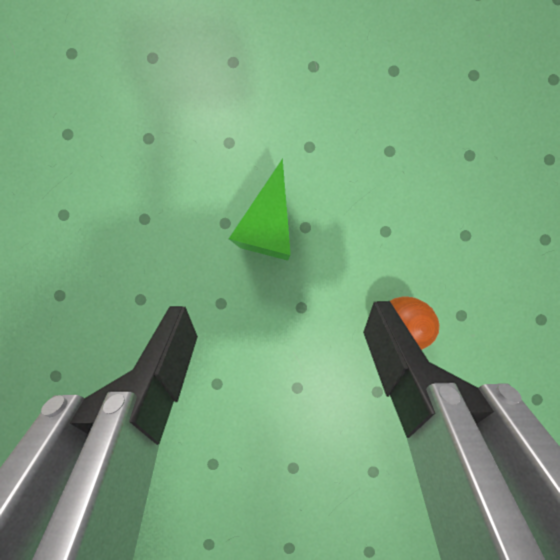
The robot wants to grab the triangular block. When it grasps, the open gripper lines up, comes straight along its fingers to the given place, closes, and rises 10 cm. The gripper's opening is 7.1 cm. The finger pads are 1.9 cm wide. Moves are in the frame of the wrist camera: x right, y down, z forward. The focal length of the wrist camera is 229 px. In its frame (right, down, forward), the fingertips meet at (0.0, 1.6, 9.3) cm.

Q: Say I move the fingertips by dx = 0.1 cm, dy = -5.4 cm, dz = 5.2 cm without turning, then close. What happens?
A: It's held firmly, and lifts cleanly.
